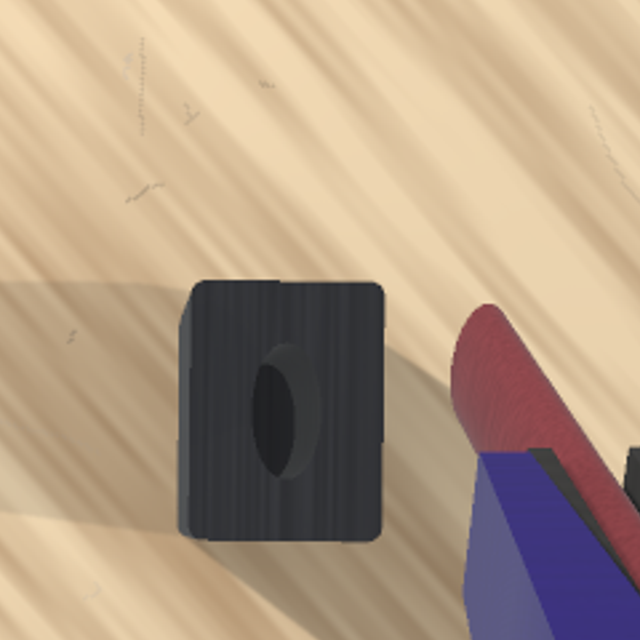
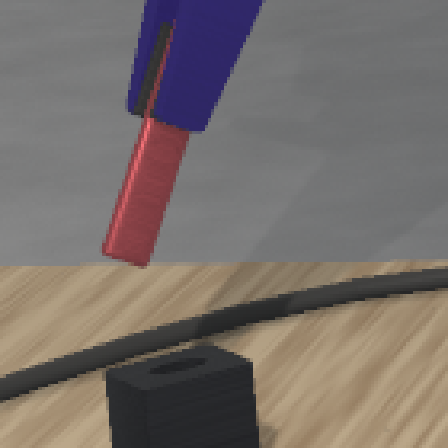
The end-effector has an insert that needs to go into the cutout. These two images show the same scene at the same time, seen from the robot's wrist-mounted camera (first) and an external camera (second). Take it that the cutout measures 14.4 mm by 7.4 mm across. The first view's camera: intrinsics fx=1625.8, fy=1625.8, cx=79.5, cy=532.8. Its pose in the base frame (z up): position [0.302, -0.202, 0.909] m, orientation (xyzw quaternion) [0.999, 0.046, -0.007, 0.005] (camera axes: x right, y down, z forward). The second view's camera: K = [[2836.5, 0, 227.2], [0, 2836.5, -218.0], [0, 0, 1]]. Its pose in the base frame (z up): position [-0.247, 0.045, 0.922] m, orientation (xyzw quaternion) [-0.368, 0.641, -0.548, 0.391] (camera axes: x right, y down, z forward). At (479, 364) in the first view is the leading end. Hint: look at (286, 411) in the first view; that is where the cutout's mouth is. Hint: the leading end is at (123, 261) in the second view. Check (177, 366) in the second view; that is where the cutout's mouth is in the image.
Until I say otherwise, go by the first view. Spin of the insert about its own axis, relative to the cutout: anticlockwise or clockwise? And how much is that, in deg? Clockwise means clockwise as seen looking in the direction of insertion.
Anticlockwise, 1°

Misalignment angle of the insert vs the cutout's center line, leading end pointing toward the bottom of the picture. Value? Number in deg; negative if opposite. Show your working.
Leading end at (479, 364)
10 mm back along its center line: (505, 408)
If it were straight, that would be at (505, 353)
The difference has a component of 53.9 px toward the bottom of the picture
At about 11.53 px/mm, that's 53.9 / 11.53 = 4.7 mm
Its back end leans asin(4.7 / 10) = 28° that way, so its leading end points toward the top of the picture
Final answer: -28

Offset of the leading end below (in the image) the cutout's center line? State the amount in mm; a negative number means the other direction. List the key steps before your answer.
Leading end at (479, 364), cutout at (286, 411)
Gap along the axis ≈ 21.5 mm
Pushed straight in, it lands at (432, 383)
Its miss has a component of 27.3 px toward the top of the picture
Scale that way ≈ 9.45 px/mm
Offset = 27.3 / 9.45 = 2.9 mm
Final answer: -2.9

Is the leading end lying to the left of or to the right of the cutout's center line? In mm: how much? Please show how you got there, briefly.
Leading end at (479, 364), cutout at (286, 411)
Gap along the axis ≈ 21.5 mm
Pushed straight in, it lands at (432, 383)
Its miss has a component of 145.5 px to the right
Scale that way ≈ 9.46 px/mm
Offset = 145.5 / 9.46 = 15.4 mm
Final answer: Right, 15.4 mm
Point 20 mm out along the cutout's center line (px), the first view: (310, 397)
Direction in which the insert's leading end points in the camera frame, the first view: [-0.01, -0.48, 0.88]
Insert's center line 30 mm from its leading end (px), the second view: (164, 134)
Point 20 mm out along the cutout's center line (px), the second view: (168, 278)
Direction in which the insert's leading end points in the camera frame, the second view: [-0.30, 0.94, -0.17]
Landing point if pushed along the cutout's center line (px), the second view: (133, 355)

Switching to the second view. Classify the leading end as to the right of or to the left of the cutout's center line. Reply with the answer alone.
Left
